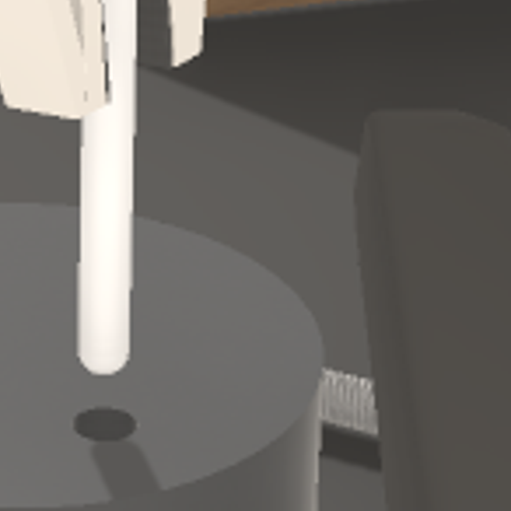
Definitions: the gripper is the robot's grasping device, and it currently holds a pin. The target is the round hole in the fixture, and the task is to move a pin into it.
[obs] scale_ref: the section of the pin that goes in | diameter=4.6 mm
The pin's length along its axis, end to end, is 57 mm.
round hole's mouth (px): (104, 424)
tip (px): (103, 371)
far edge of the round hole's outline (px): (105, 408)
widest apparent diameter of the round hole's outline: 65 px
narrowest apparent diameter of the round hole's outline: 33 px
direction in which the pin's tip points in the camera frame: [0.01, 0.91, 0.41]
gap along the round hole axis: 5.5 mm
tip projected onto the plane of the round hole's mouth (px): (102, 423)
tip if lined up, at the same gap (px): (105, 372)
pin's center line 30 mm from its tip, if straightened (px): (108, 73)

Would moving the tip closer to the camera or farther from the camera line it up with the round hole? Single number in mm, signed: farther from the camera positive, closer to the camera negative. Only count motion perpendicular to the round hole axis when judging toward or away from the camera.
-0.2
